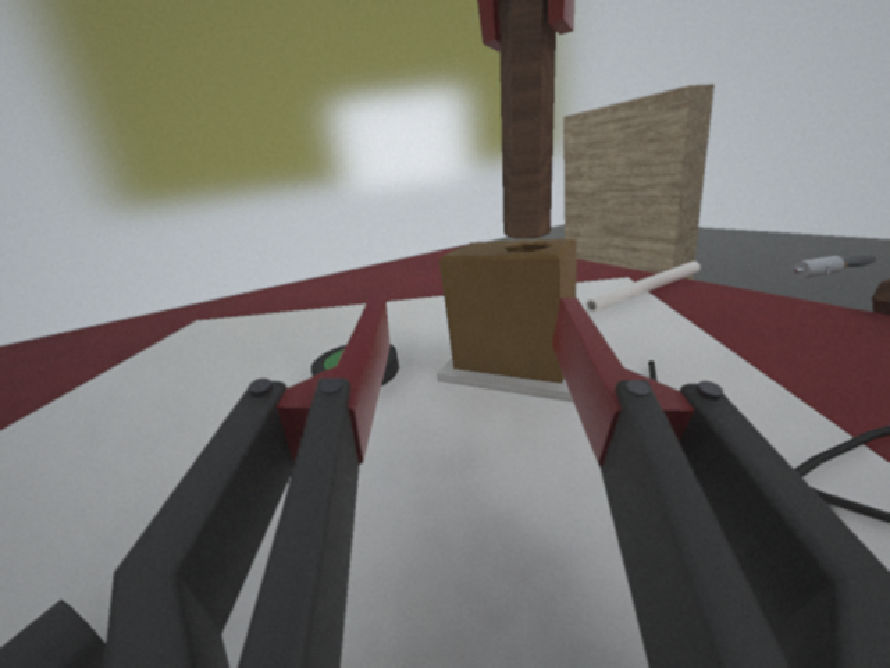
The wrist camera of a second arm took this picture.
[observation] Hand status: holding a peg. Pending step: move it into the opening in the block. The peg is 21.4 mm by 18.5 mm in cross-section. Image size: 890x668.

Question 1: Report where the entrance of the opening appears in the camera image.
(527, 247)

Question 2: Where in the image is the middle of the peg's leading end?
(526, 235)

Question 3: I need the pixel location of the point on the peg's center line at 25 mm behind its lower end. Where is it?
(527, 176)

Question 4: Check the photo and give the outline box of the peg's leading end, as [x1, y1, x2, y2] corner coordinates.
[507, 231, 546, 238]

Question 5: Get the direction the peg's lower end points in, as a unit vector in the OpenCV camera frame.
[0.08, 0.92, 0.38]

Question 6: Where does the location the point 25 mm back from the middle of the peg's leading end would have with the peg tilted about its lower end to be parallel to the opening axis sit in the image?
(524, 177)

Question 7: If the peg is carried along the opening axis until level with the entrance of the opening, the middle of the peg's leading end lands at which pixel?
(527, 250)

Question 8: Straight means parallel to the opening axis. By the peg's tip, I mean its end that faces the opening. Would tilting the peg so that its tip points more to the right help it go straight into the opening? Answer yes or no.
yes

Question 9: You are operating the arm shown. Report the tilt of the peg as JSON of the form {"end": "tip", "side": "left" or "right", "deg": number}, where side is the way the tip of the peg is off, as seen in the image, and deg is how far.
{"end": "tip", "side": "left", "deg": 3}

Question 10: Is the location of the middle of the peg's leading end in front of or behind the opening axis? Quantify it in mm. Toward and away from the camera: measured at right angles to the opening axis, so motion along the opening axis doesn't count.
Can't tell exactly from this view: probably between 10 mm in front and 5 mm behind. I'd look again from closer, or from another side.

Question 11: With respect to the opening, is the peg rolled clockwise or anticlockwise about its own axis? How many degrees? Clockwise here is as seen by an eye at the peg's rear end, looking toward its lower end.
15° anticlockwise

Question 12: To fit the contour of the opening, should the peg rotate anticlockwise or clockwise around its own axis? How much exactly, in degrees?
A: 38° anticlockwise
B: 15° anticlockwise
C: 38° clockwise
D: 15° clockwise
D
